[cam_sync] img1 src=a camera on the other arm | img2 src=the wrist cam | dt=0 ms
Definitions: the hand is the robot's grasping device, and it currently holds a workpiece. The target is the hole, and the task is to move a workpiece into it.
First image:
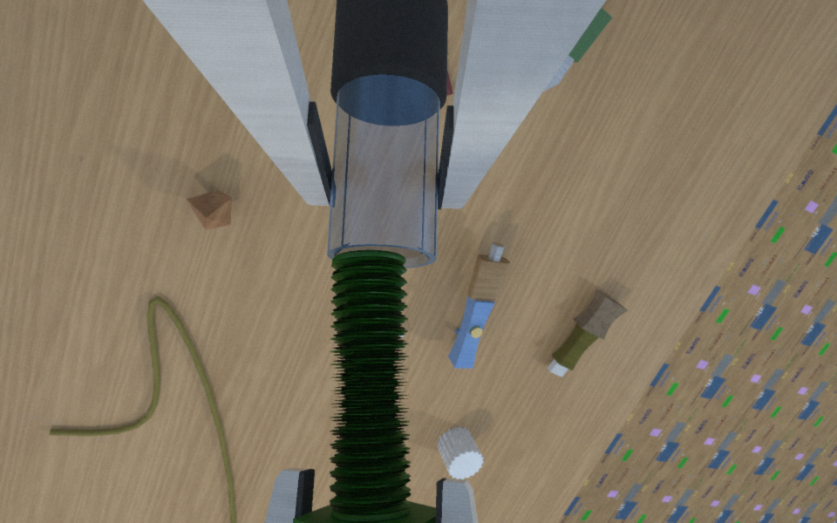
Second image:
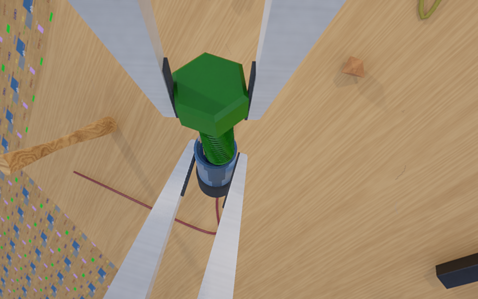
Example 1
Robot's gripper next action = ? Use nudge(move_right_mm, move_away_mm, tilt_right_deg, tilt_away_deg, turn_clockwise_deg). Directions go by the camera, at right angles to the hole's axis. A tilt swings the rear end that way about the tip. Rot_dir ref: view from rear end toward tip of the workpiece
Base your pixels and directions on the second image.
nudge(-2.1, 2.0, 3, 0, 0)
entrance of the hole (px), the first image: (382, 257)
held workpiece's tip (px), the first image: (369, 258)
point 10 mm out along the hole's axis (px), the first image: (380, 304)
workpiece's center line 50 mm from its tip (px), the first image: (370, 515)
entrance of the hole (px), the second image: (215, 148)
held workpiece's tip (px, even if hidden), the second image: (219, 151)
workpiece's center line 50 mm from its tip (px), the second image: (212, 103)
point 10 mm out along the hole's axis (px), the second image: (215, 140)
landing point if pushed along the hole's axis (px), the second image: (219, 151)
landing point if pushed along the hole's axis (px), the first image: (369, 255)
